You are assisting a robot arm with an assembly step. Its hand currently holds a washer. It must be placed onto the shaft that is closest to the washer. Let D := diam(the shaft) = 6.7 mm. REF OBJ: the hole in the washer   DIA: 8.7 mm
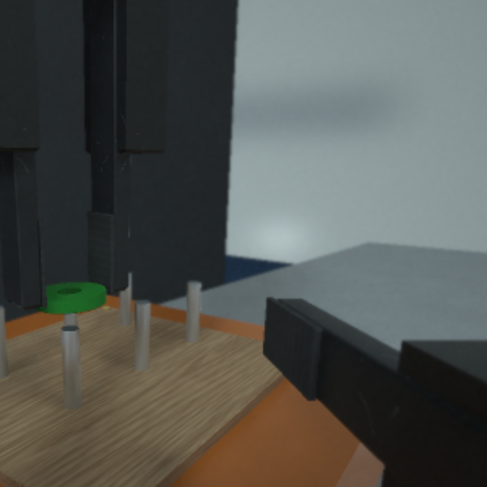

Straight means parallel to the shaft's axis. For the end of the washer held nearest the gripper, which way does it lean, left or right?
left
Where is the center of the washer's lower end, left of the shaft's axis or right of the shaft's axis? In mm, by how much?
0.5 mm right
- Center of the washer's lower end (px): (70, 303)
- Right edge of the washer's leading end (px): (106, 300)
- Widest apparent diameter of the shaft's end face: 19 px
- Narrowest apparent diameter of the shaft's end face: 6 px
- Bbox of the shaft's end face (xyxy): [60, 325, 79, 331]
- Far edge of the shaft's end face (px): (69, 325)
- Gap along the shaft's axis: 9.0 mm
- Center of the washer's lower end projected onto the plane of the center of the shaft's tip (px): (71, 327)
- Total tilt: 3 degrees
